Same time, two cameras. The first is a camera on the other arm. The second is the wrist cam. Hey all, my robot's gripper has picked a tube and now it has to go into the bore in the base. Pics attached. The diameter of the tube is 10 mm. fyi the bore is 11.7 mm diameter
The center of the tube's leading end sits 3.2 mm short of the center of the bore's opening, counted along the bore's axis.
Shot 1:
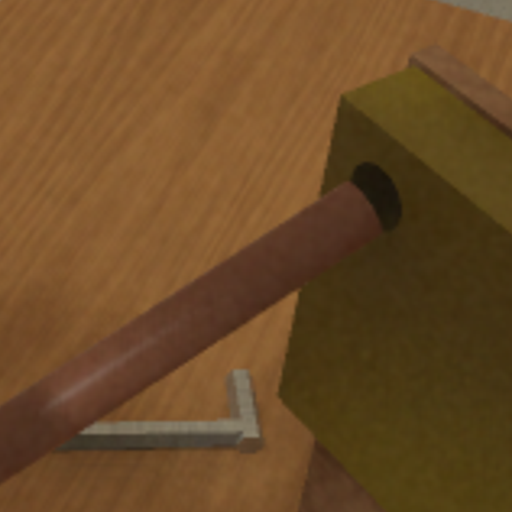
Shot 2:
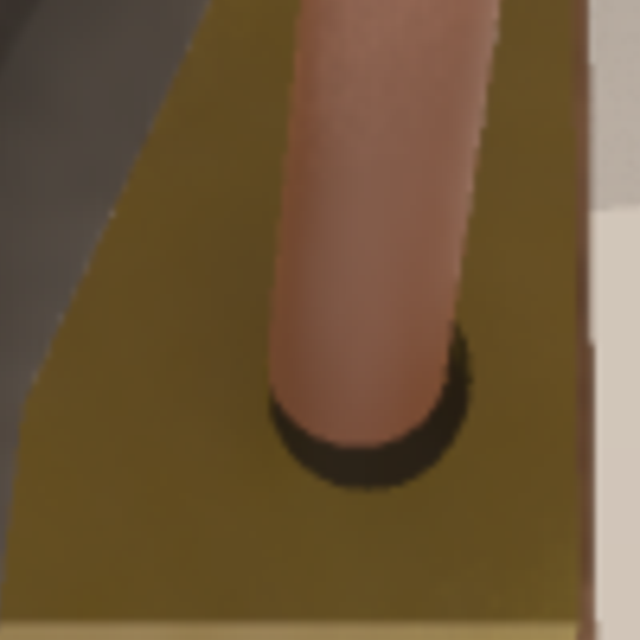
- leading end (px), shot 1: (362, 208)
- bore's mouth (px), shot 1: (375, 197)
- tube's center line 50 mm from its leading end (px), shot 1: (93, 384)
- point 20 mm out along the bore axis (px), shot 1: (277, 241)
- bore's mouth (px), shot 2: (368, 379)
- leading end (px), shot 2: (356, 361)
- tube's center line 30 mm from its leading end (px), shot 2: (395, 39)
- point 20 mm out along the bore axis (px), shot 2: (358, 313)
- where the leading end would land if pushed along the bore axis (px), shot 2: (358, 371)
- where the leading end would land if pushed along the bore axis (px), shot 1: (377, 201)

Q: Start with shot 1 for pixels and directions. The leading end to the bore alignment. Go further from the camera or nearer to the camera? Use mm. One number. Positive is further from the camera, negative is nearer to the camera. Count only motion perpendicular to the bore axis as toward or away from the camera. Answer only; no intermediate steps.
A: 0.0

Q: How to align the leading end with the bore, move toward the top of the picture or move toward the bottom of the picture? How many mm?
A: up, 0.8 mm

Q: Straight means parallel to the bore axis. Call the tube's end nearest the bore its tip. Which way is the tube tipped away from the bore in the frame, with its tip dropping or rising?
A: rising

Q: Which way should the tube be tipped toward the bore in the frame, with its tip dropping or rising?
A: dropping

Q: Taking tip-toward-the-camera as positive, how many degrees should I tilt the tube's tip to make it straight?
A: -20 degrees

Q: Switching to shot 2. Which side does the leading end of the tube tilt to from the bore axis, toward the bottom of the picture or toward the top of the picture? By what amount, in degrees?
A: down, 21°
